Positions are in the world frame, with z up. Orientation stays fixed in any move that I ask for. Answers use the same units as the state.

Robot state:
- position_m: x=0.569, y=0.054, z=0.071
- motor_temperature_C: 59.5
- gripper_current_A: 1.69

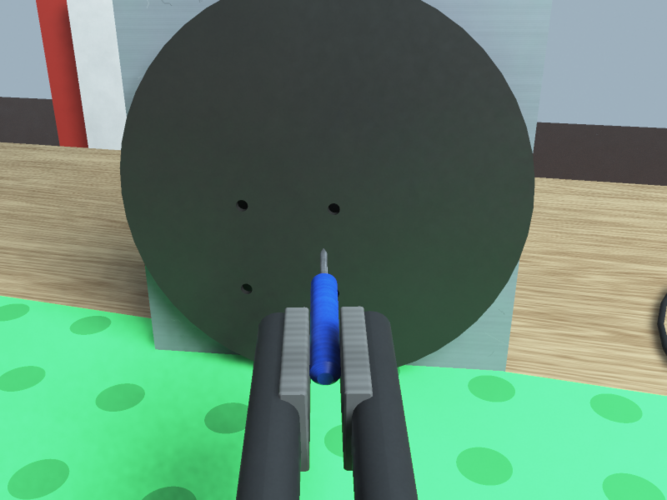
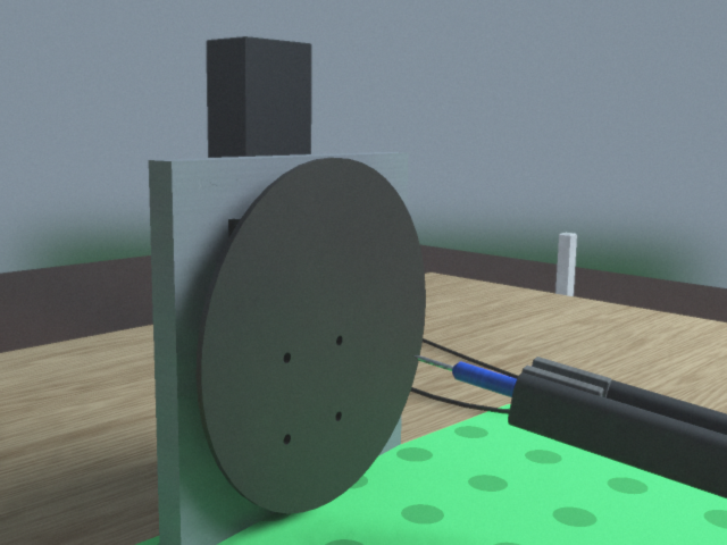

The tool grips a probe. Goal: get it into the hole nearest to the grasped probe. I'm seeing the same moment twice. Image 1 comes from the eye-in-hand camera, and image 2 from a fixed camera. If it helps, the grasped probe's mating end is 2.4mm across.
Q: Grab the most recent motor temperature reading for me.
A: 59.5 C
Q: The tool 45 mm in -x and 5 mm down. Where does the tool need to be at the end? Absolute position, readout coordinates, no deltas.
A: x=0.524, y=0.054, z=0.066
